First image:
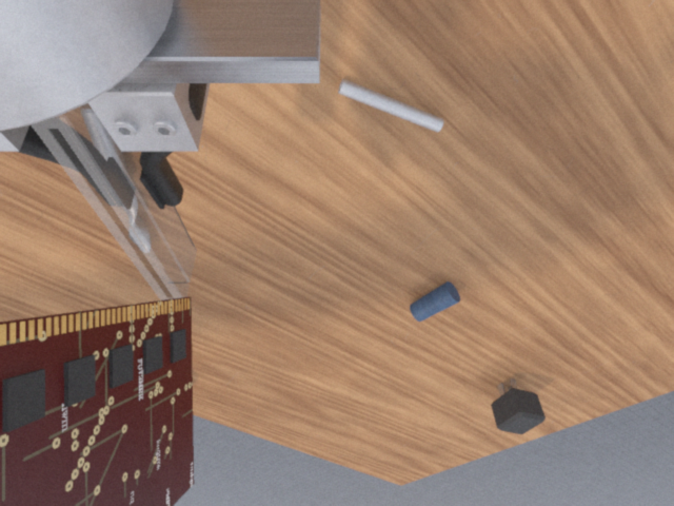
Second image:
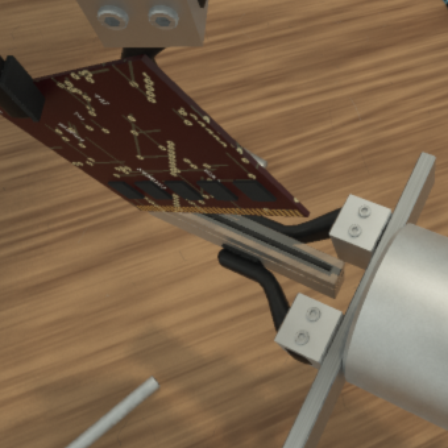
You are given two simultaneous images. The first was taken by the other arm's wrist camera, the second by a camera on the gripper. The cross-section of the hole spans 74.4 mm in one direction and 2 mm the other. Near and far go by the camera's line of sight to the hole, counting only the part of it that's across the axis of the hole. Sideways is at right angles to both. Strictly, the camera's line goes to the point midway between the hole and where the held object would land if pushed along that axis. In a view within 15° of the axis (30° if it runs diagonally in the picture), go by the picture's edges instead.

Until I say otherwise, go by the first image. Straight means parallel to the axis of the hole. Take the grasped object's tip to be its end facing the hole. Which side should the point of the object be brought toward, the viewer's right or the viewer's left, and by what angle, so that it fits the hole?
The viewer's right, 17°

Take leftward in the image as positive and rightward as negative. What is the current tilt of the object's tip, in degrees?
17°

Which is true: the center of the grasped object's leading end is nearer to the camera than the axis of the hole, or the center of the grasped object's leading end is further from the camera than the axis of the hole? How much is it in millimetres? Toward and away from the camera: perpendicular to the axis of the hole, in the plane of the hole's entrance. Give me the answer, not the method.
Nearer, 2.2 mm

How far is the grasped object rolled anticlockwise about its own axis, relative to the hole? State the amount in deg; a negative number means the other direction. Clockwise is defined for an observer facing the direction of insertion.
8

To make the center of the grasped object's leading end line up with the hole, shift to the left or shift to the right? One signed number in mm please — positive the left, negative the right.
3.5

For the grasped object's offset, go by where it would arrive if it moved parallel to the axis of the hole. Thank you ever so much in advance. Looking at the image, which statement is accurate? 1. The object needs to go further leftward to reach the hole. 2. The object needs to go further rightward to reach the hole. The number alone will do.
1

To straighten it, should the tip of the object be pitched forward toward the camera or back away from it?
The tip should be pitched back away from the camera.

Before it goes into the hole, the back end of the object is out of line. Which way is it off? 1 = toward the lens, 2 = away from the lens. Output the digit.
2

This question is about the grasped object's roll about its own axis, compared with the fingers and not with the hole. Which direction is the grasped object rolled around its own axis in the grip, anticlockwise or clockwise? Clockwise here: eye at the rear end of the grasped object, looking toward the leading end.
Clockwise
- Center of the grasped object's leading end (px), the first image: (118, 306)
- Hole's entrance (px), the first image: (126, 235)
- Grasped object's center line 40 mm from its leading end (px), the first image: (120, 468)
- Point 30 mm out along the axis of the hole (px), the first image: (92, 335)
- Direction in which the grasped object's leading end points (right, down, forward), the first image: [-0.03, -1.00, 0.04]
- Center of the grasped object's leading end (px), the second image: (216, 211)
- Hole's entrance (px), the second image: (234, 225)
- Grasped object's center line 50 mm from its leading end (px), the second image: (85, 109)
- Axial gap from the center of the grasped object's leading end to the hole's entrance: 22.2 mm
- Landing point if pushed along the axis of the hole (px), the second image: (229, 235)
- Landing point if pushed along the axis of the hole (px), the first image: (141, 234)

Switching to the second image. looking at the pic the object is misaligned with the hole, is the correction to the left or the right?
to the right

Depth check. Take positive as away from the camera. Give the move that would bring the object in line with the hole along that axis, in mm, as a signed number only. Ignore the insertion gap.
+2.4

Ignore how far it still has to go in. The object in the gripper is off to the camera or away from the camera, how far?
To the camera, 2.4 mm.
